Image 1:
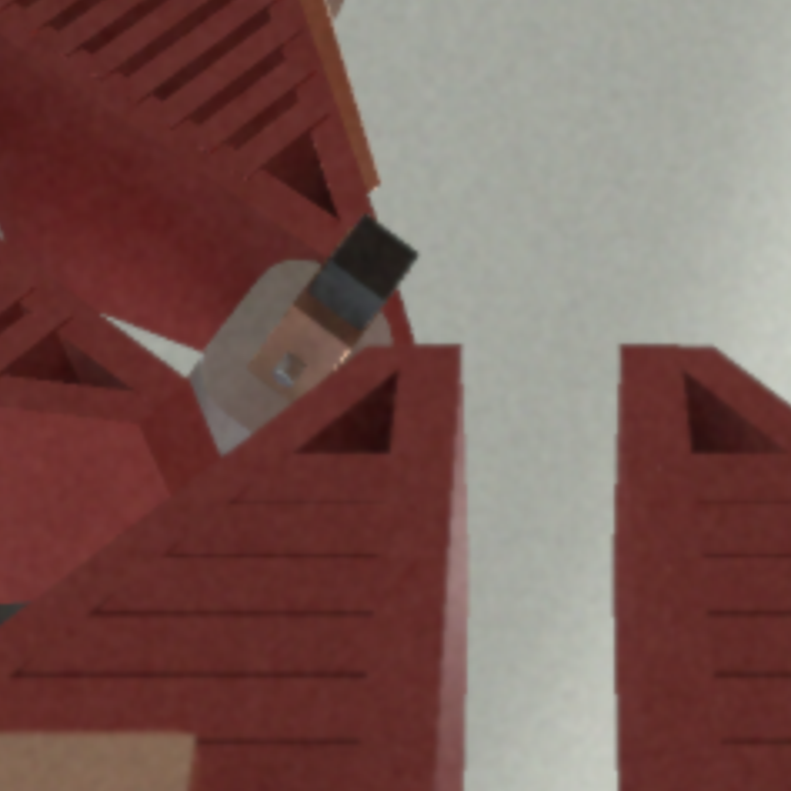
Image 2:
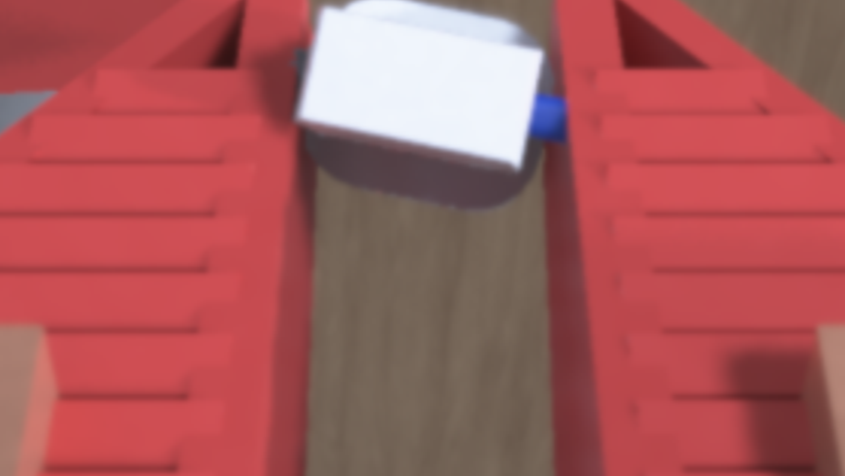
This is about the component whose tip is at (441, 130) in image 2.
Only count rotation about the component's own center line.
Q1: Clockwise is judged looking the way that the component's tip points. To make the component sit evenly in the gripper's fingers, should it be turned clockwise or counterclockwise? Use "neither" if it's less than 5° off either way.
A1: counterclockwise
